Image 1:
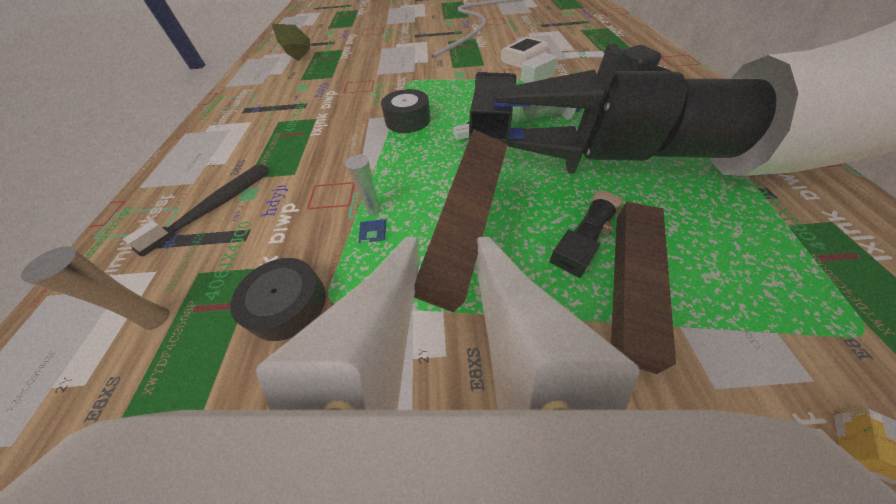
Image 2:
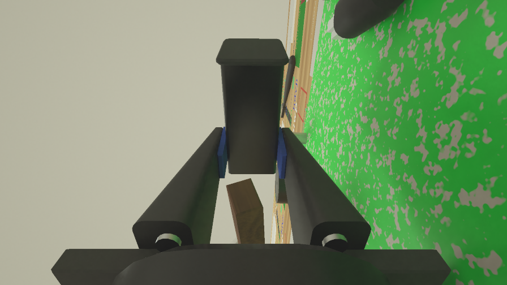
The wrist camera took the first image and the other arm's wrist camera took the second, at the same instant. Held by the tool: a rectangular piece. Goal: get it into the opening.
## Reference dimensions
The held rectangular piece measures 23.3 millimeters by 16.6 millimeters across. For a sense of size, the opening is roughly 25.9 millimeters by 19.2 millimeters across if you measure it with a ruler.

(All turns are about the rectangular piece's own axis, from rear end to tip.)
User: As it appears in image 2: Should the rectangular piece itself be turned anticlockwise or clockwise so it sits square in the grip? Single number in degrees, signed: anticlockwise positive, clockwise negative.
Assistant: -16
